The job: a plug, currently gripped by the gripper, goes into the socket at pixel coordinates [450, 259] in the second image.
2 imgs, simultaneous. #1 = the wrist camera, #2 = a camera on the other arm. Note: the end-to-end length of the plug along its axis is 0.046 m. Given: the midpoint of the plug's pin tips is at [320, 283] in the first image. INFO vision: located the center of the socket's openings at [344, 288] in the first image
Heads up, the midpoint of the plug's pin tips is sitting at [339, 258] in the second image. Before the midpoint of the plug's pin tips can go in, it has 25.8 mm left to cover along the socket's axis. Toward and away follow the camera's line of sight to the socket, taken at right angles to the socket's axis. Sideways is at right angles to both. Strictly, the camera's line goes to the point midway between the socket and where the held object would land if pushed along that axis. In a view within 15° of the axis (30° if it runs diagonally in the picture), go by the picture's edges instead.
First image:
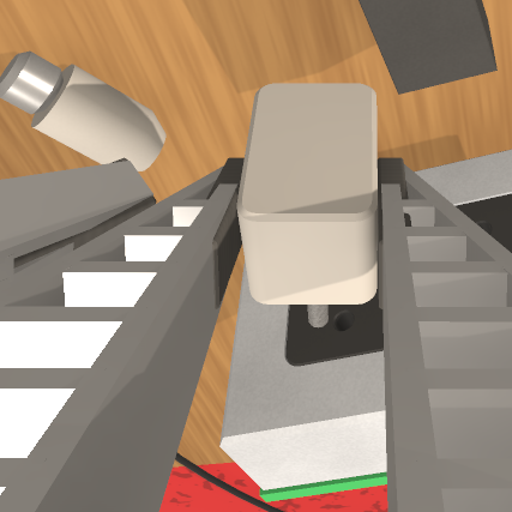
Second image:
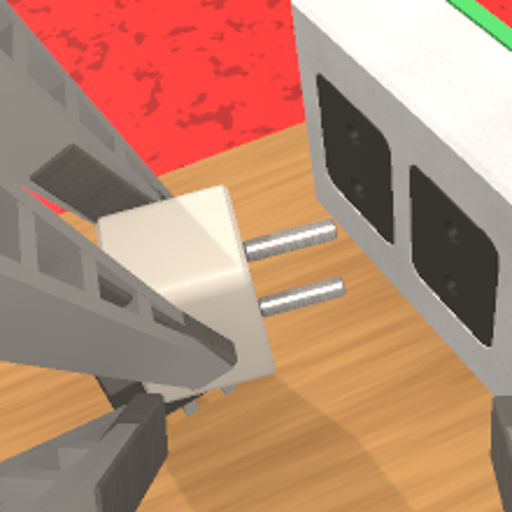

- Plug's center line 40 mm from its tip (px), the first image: [312, 162]
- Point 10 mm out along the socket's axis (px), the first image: [330, 267]
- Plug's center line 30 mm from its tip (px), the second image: [197, 295]
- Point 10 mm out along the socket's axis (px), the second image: [414, 280]
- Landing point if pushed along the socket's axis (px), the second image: [440, 201]
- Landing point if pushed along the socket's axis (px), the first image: [358, 340]
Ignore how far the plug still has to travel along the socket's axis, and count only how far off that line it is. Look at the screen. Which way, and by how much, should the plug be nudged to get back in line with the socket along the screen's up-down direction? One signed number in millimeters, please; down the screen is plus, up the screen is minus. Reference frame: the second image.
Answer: +12.1 mm
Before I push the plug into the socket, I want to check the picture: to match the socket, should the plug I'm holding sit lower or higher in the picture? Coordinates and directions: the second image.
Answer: lower
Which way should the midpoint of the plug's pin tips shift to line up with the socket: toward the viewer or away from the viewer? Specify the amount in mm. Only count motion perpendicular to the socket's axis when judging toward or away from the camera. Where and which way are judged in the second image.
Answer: Away, 11.1 mm
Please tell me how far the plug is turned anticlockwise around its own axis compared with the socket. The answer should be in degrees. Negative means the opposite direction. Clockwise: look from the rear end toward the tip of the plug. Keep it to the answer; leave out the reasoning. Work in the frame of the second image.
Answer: 0
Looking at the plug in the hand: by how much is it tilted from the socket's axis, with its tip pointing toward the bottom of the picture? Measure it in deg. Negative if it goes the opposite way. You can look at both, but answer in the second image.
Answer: 15
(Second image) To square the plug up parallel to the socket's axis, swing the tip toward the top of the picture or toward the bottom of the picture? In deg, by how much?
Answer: Up, 15 degrees
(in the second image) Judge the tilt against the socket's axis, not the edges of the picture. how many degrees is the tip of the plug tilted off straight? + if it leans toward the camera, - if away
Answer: +12°
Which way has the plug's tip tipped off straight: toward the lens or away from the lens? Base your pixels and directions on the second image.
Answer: Toward the lens, by 12°.
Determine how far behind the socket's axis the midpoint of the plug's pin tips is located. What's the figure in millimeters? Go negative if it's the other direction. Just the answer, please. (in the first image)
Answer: -15.9
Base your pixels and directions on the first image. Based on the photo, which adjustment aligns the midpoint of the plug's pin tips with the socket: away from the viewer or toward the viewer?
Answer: Away
